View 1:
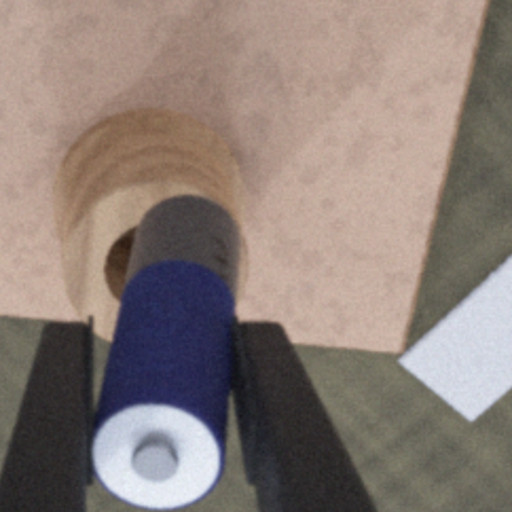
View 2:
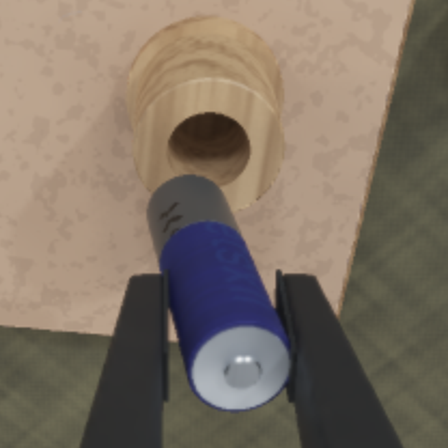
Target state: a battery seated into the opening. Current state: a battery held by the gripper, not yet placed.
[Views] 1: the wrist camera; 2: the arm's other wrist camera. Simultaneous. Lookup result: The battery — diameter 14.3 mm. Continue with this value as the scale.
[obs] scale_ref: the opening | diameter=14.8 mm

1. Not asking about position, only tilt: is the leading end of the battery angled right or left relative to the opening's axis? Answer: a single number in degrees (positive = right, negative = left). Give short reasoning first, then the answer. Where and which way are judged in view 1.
Leading end at (187, 241)
50 mm back along its center line: (155, 457)
If it were straight, that would be at (220, 433)
The difference has a component of 67.3 px left
At about 9.8 px/mm, that's 67.3 / 9.8 = 6.9 mm
Its back end leans asin(6.9 / 50) = 8° that way, so its leading end points right
Answer: 8
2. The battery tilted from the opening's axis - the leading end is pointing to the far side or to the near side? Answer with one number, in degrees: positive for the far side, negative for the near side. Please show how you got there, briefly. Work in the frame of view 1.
Leading end at (187, 241)
50 mm back along its center line: (155, 457)
If it were straight, that would be at (220, 433)
The difference has a component of 18.4 px to the far side
At about 8.32 px/mm, that's 18.4 / 8.32 = 2.2 mm
Its back end leans asin(2.2 / 50) = 3° that way, so its leading end points to the near side
Answer: -3
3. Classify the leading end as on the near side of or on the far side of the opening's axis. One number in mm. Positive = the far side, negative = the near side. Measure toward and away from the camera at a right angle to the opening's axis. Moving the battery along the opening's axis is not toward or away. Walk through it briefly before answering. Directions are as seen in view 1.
View 1: leading end at (187, 241), opening at (155, 269)
View 2: leading end at (186, 211), opening at (208, 151)
Let g be the gap along the axis, d the offset away from view 1's camera, and s the offset to the right in view 1
s ≈ 5.0 mm
In view 1 it looks -3.3 mm out along the axis: 0.41 g + 0.91 d - 0.03 s = -3.3
In view 2 it looks 10.1 mm out along the axis: 0.42 g - 0.9 d + 0.06 s = 10.1
Solving: g = 8.1 mm, d = -7.1 mm
Answer: -7.1
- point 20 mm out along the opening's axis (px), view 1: (162, 332)
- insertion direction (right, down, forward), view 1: [0.02, -0.45, 0.89]
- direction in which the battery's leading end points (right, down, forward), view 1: [0.15, -0.51, 0.85]
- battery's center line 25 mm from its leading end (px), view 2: (210, 279)
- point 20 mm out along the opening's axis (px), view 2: (212, 204)
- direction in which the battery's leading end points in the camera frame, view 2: [-0.10, -0.48, 0.87]
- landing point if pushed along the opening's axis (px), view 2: (186, 190)
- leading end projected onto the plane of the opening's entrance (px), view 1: (184, 219)
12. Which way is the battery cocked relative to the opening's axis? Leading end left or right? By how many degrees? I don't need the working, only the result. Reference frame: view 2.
8° left
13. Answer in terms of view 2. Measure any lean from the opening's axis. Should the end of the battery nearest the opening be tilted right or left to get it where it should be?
right
